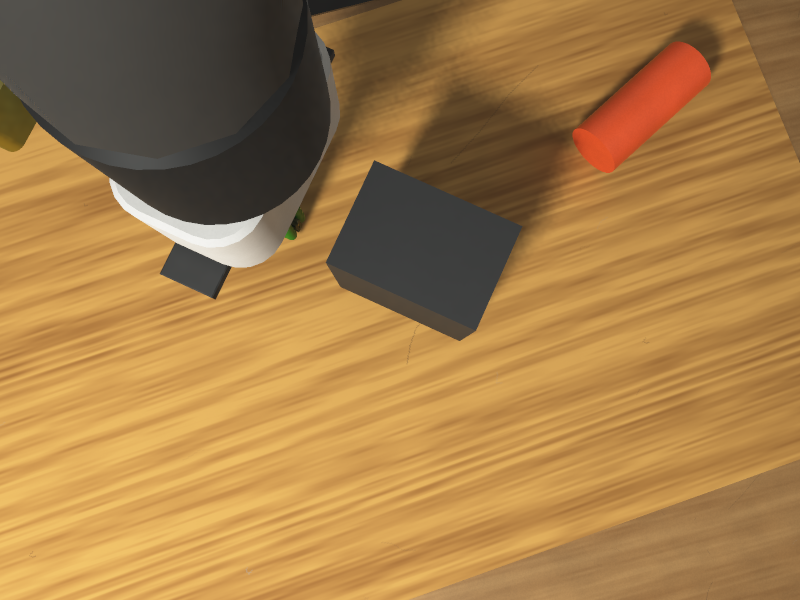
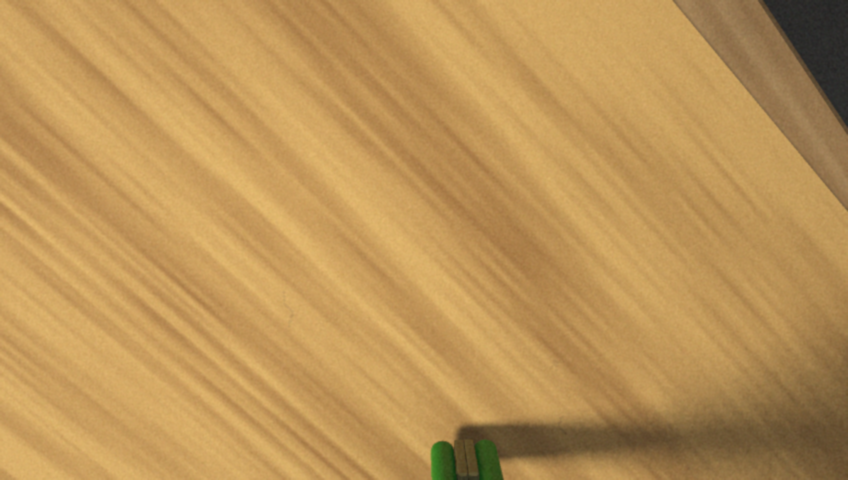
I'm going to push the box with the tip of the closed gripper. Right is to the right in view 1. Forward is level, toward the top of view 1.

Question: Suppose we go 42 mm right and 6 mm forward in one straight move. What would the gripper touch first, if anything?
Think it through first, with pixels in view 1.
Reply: Path of the gripper's tip: [292, 224] to [368, 213]
Height above the table: 7 mm to 7 mm
After 35 mm, a finger hits the box at [360, 195].
Answer: The box
